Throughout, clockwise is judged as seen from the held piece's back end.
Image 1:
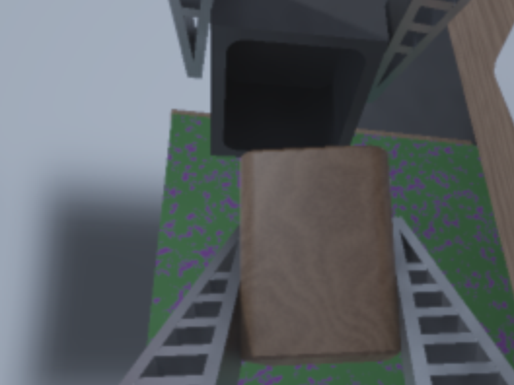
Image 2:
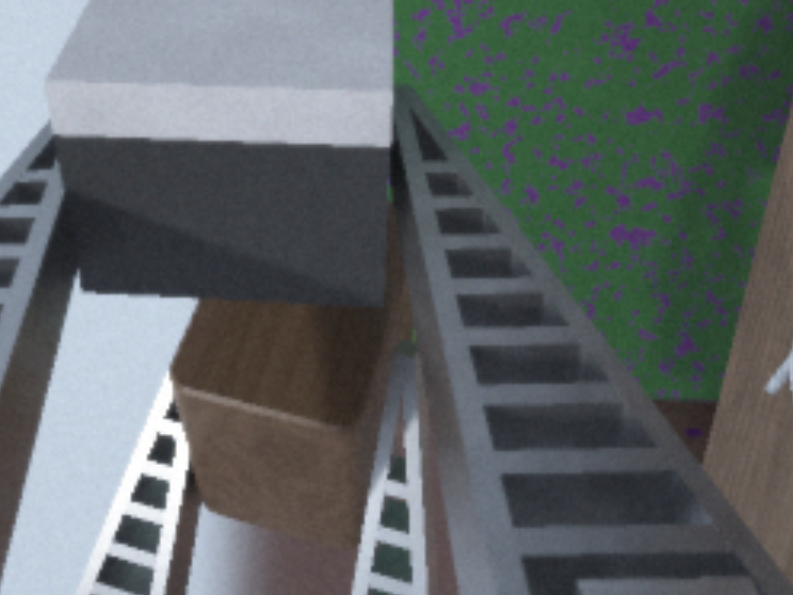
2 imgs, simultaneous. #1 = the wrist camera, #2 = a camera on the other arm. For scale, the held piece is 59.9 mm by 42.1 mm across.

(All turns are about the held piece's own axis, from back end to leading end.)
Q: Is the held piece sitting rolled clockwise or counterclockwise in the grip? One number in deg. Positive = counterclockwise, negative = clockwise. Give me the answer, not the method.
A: 0.0
